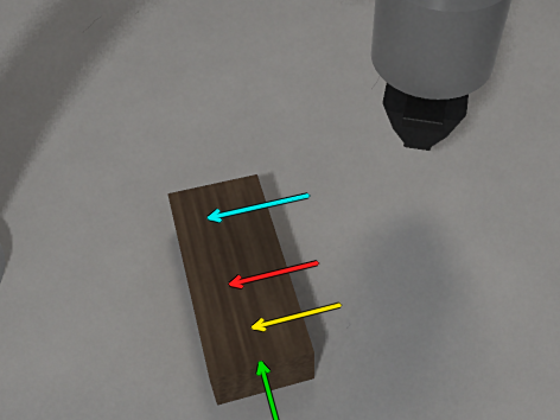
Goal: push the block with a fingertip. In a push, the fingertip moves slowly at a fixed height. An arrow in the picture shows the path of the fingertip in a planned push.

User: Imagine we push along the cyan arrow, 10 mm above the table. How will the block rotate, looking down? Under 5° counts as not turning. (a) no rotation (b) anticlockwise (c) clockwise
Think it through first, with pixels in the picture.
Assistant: The push goes from (307, 195) to (209, 217).
In the picture, it goes mostly left.
The center of mass is at (238, 282). Projected to the push's height, it's at (239, 289).
The push's line passes above the center of mass.
Pushing left, above the center of mass, turns it counterclockwise.
Answer: b
